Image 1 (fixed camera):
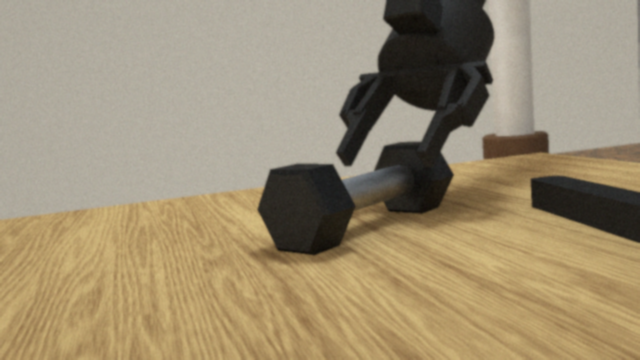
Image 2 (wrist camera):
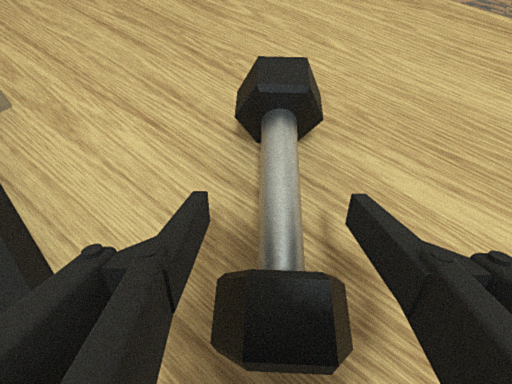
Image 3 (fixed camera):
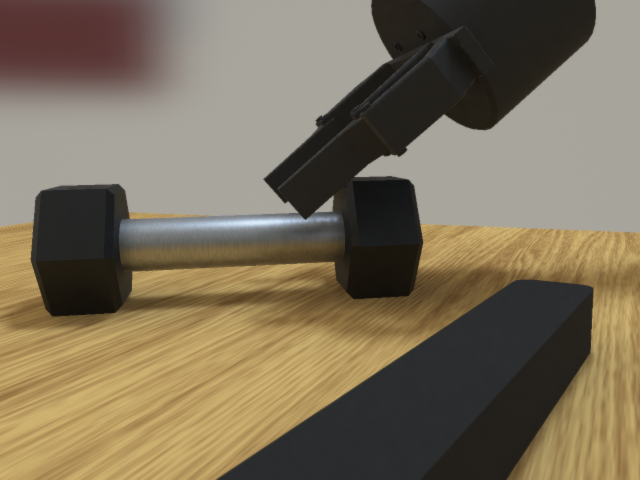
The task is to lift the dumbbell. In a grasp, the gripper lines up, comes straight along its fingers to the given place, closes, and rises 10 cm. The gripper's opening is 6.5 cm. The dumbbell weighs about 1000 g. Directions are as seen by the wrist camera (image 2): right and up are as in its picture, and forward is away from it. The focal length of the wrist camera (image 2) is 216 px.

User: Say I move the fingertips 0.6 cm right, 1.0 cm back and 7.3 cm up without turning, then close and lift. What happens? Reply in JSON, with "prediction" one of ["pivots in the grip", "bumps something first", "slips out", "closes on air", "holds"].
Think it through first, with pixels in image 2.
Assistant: Open fingertips: [218, 36] and [372, 38]
Their height above the table: 8.8 cm
Way in: clear.
Between the pads: nothing. They close 4.2 cm short of it.
Answer: {"prediction": "closes on air"}

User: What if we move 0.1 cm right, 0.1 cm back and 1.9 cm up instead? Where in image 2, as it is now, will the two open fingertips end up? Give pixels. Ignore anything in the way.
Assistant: [211, 165] and [351, 167]
